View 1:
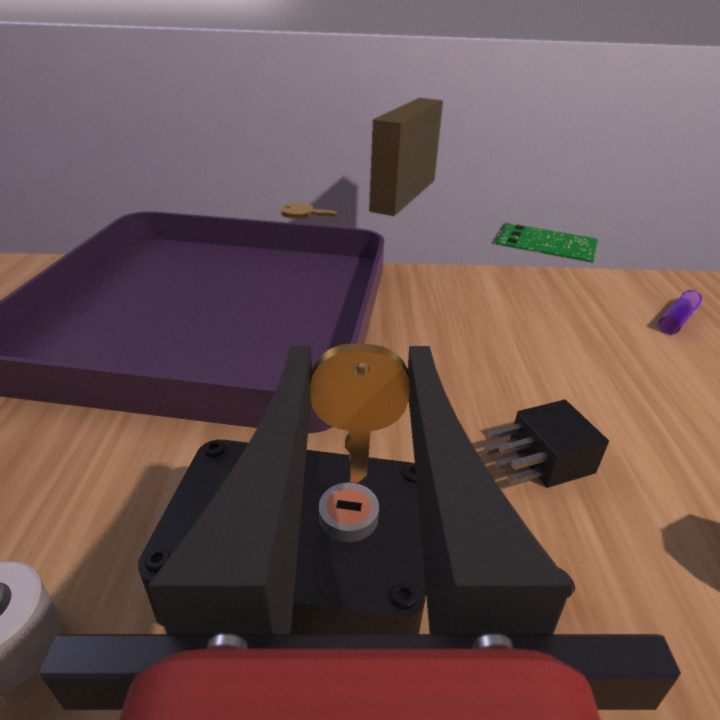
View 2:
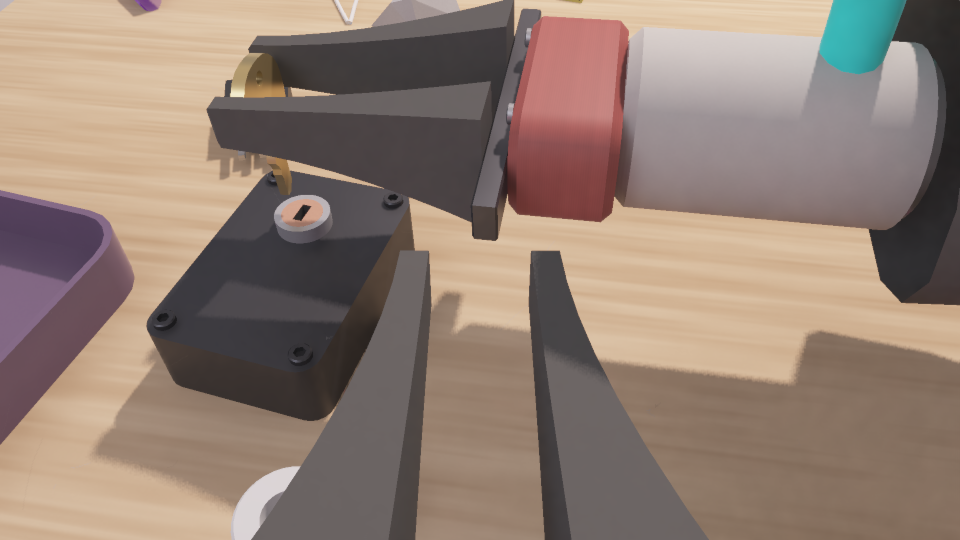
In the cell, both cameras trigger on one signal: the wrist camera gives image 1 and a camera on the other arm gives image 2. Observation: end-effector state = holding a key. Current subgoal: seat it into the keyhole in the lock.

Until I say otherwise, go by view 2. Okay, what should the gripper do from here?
Turn the key 8° clockwise, as seen from its top. Shift the key 3.2 mm right and 3.3 mm toward the camera. Then guide it straight in.
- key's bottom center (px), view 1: (354, 478)
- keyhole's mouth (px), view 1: (348, 505)
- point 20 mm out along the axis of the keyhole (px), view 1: (350, 455)
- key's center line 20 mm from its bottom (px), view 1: (357, 425)
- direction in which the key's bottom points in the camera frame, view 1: [-0.05, 0.83, 0.55]
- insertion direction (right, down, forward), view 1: [-0.03, 0.82, 0.58]
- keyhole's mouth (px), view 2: (302, 212)
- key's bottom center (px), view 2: (285, 192)
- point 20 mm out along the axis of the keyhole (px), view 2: (289, 161)
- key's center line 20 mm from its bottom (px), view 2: (270, 138)
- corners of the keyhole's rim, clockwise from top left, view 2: (303, 204), (311, 206), (301, 221), (292, 219)
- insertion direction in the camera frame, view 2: [0.02, 0.70, 0.72]
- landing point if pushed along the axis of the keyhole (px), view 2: (290, 208)
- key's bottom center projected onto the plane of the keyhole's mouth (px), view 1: (353, 493)
